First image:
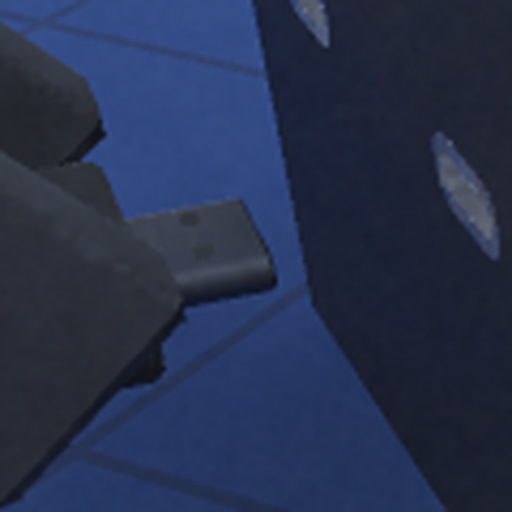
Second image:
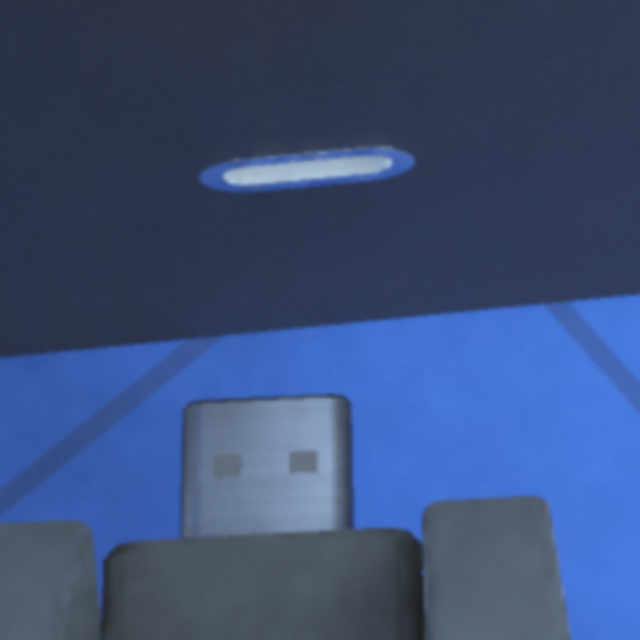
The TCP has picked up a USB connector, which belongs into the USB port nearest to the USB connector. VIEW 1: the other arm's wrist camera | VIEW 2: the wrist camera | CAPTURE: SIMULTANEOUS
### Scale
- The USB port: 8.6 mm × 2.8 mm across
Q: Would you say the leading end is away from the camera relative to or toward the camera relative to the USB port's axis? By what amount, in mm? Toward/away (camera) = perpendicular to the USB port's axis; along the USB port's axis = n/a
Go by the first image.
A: 3 mm away

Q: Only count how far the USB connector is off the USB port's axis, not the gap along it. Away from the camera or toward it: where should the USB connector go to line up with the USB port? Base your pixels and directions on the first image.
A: Toward it

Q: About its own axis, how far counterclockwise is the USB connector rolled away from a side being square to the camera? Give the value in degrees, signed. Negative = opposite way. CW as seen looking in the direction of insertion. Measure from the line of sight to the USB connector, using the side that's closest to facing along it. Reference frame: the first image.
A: -31

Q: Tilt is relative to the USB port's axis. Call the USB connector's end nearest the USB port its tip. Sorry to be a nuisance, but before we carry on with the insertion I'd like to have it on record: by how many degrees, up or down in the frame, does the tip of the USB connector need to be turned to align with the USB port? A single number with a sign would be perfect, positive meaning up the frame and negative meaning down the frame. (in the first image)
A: +3°

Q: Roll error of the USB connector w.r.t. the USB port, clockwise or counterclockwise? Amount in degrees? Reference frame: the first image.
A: 4° clockwise

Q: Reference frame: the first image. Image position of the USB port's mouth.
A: (466, 194)

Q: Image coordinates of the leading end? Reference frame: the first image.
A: (259, 242)

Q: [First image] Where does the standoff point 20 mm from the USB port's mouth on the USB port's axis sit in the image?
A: (112, 282)

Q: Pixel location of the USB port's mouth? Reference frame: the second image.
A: (307, 169)

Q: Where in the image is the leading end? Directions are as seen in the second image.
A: (267, 401)

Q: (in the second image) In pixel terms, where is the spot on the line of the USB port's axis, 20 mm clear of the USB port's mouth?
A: (329, 570)

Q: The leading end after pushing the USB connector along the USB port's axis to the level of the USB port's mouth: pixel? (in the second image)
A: (257, 182)

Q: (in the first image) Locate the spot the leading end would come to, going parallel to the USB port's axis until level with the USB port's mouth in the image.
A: (453, 194)
